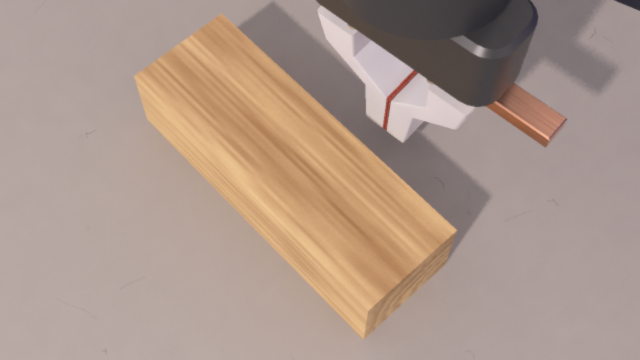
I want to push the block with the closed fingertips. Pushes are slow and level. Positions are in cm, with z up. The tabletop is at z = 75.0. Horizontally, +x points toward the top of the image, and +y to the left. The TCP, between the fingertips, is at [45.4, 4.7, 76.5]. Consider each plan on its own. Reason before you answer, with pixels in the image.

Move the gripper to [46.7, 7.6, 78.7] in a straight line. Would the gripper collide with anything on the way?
Path of the gripper's tip: [398, 114] to [327, 54]
Height above the table: 1.5 cm to 3.7 cm
Nothing is in the way.
Answer: No

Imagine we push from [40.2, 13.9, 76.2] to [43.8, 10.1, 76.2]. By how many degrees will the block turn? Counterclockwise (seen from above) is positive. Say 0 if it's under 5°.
Center of mass: [289, 170]
Path: [154, 238] to [262, 152]
Looking along the push, its line passes 1.4 cm left of the center of mass.
Pushing on the left turns it clockwise.
Answer: -13

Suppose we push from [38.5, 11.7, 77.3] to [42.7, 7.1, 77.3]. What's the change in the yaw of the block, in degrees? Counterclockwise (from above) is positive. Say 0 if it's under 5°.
Center of mass: [289, 170]
Path: [210, 271] to [339, 165]
Looking along the push, its line passes 1.4 cm right of the center of mass.
Pushing on the right turns it counterclockwise.
Answer: 28
